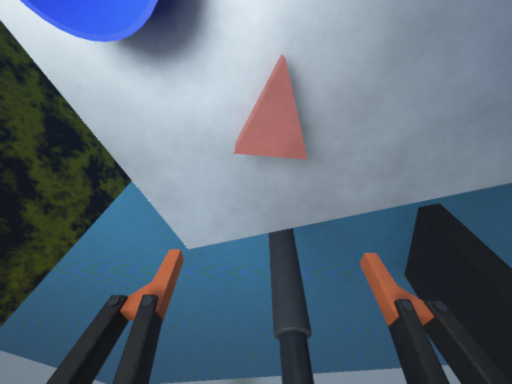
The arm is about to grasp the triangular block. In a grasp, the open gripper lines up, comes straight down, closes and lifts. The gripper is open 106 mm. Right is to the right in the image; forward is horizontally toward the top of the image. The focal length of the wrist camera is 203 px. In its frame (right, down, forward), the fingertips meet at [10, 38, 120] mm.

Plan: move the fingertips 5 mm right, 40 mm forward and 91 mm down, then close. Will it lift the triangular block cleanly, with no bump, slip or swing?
No.

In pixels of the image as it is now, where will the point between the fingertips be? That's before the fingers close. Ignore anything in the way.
[274, 133]
